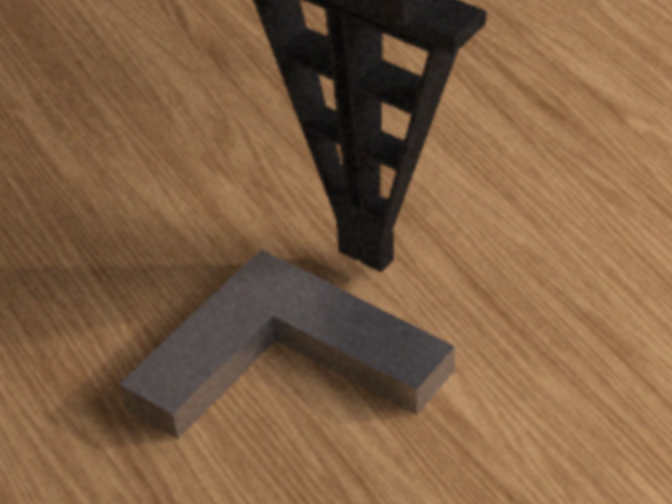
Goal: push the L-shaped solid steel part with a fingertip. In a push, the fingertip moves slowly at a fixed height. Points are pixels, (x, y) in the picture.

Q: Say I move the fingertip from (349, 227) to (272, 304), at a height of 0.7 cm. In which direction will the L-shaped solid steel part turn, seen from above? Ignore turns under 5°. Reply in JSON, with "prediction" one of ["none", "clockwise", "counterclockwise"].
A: {"prediction": "counterclockwise"}
